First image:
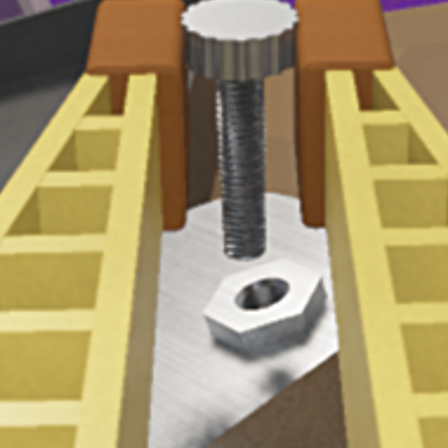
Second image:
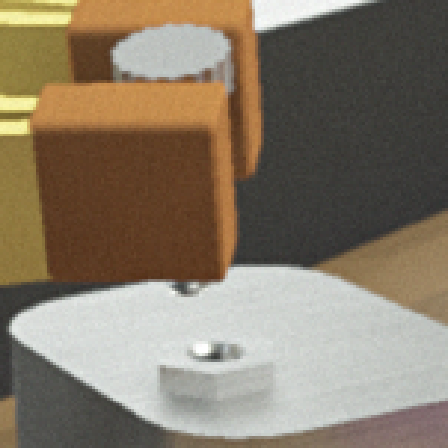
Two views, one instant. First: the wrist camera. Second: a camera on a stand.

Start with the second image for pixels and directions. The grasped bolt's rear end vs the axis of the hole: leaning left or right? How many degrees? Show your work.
Tip at [189, 285]
20 mm back along its center line: [176, 118]
If it were straight, that would be at [184, 100]
The difference has a component of 8.6 px left
At about 9.78 px/mm, that's 8.6 / 9.78 = 0.9 mm
Its rear end leans asin(0.9 / 20) = 3° that way, so its tip points right
Answer: Left, 3°

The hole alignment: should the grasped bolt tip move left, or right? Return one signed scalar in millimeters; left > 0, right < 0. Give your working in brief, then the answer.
Tip at [189, 285], hole at [216, 352]
Gap along the axis ≈ 7.5 mm
Pushed straight in, it lands at [191, 352]
Its miss has a component of 25.0 px left
Scale that way ≈ 9.35 px/mm
Offset = 25.0 / 9.35 = 2.7 mm
Answer: -2.7

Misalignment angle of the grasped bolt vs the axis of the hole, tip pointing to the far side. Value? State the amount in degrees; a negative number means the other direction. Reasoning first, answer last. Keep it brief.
If it were straight, the grasped bolt would be seen about 73° from end-on
It's seen about 58° from end-on
Its rear end leans 73 - 58 = 15° to the near side, so its tip points to the far side
Answer: 15
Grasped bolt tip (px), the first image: [244, 250]
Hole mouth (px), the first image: [262, 293]
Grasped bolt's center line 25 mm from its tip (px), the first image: [240, 41]
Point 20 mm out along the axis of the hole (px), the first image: [212, 141]
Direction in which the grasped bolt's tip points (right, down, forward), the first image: [0.01, 0.91, 0.42]
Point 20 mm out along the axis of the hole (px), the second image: [212, 171]
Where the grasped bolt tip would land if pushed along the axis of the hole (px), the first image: [262, 306]

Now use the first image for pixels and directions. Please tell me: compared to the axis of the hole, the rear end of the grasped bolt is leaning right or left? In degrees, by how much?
Right, 15°
